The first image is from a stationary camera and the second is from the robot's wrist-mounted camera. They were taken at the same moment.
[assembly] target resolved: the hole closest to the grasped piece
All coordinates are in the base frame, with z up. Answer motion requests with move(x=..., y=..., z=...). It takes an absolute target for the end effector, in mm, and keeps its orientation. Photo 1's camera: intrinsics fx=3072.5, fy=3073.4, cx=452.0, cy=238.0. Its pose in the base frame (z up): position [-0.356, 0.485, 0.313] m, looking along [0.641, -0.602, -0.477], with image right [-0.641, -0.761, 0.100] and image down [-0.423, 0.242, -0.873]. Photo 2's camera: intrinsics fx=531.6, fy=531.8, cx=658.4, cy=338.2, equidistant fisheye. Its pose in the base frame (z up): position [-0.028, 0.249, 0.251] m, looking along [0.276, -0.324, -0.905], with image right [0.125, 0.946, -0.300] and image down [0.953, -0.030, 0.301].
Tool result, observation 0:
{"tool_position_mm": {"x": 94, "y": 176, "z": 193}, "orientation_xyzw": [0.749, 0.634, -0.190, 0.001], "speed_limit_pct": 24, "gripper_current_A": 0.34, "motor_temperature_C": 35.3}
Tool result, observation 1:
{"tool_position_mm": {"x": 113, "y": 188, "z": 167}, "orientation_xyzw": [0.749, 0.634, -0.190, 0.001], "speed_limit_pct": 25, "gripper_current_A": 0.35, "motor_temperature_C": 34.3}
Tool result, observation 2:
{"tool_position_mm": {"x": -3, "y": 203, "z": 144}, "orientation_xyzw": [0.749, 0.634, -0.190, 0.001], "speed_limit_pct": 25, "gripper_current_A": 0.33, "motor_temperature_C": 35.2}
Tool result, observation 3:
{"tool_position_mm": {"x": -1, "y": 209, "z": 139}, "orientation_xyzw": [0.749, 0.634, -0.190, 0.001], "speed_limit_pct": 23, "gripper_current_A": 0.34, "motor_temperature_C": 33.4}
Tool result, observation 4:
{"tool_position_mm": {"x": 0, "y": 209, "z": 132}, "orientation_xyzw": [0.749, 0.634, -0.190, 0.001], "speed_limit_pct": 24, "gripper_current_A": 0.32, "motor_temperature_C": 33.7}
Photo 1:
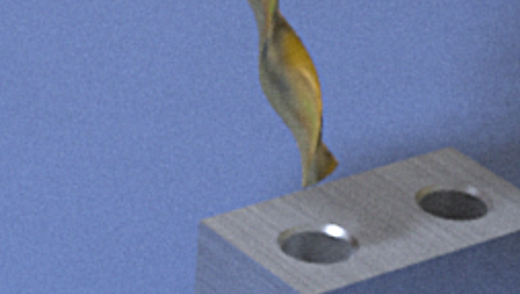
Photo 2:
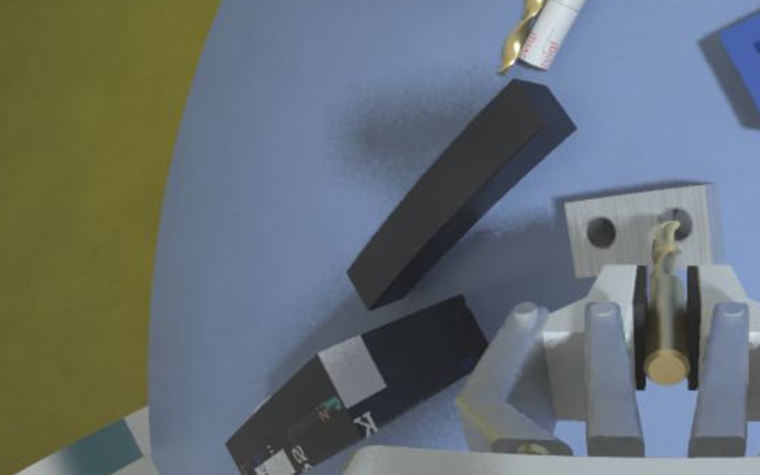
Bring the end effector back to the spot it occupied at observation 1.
move(x=113, y=188, z=167)

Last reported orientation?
[0.749, 0.634, -0.190, 0.001]
